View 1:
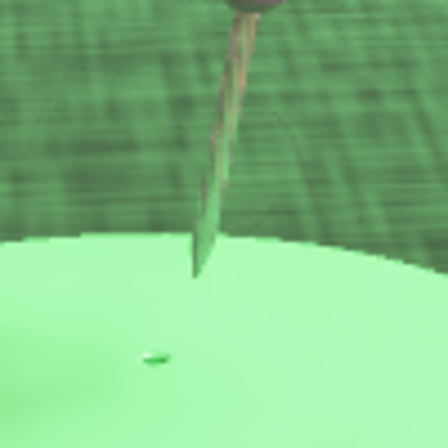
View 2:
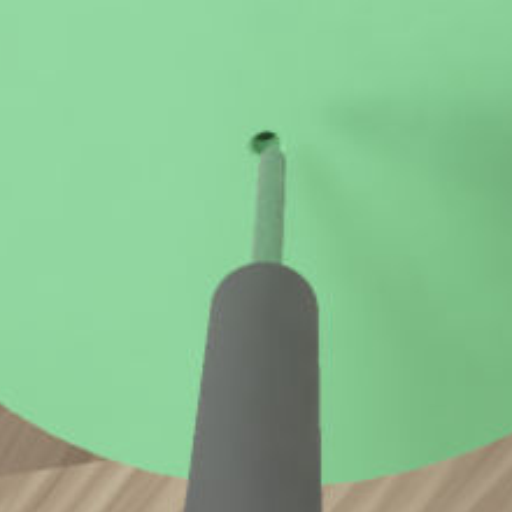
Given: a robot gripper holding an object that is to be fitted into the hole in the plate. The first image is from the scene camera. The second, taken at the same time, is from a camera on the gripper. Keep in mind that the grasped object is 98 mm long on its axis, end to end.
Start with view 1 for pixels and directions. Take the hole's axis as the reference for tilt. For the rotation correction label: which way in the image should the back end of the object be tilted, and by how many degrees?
Left, 10°
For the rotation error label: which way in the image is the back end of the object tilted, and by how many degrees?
Right, 10°
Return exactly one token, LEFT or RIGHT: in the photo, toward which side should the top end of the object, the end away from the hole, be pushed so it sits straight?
LEFT
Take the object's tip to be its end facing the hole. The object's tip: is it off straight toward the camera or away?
Away, by 4°.
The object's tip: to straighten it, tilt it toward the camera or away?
Toward, by 4°.
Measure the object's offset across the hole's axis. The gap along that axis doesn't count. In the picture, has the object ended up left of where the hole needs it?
No
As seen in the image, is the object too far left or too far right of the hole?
Too far right
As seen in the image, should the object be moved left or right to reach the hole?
Left
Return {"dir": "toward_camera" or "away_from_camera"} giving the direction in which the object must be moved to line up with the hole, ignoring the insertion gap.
{"dir": "away_from_camera"}
